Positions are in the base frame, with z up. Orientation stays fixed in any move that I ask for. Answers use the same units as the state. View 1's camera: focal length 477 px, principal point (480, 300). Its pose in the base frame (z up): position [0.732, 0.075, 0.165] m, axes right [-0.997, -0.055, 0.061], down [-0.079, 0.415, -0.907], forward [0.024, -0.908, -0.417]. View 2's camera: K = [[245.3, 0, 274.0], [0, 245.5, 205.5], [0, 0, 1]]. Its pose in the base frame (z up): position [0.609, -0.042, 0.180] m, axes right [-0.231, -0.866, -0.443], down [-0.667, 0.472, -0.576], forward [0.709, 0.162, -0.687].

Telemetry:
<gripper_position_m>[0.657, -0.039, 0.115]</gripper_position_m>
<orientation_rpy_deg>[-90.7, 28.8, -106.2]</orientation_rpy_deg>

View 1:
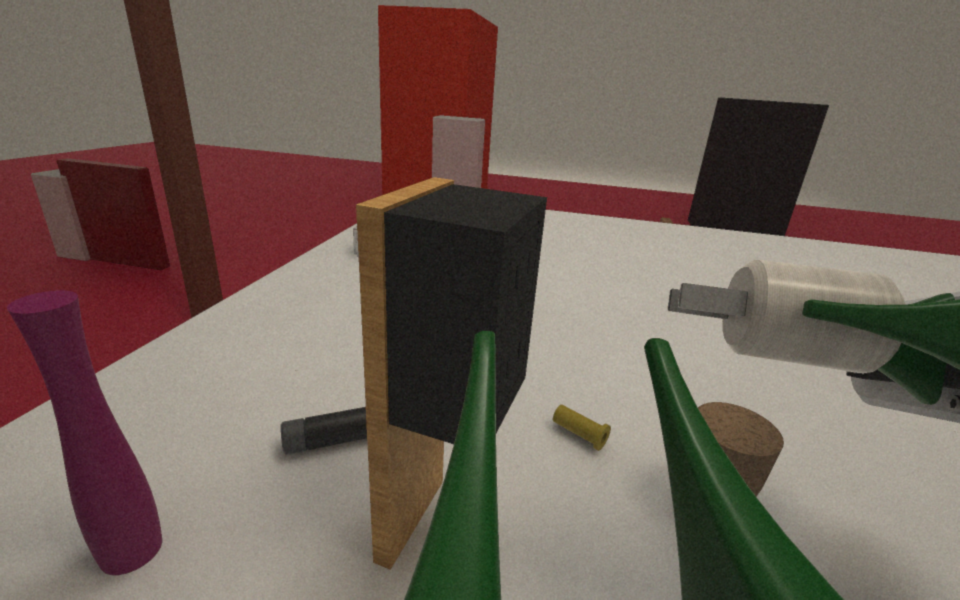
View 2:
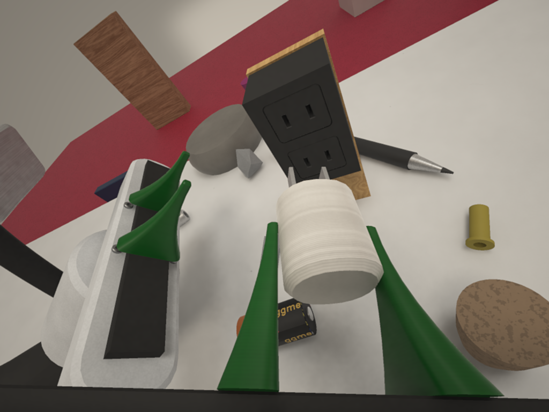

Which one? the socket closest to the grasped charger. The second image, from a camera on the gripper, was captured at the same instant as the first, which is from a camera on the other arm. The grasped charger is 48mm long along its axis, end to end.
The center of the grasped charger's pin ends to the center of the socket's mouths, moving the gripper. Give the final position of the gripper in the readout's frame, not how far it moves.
[0.697, -0.049, 0.115]
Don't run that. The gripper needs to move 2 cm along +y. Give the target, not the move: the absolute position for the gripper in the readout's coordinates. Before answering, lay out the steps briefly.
Now at [0.657, -0.039, 0.115]
Move by [0.000, 0.020, 0.000]
x: 0.657 + 0.000 = 0.657
y: -0.039 + 0.020 = -0.019
z: 0.115 + 0.000 = 0.115
=> [0.657, -0.019, 0.115]
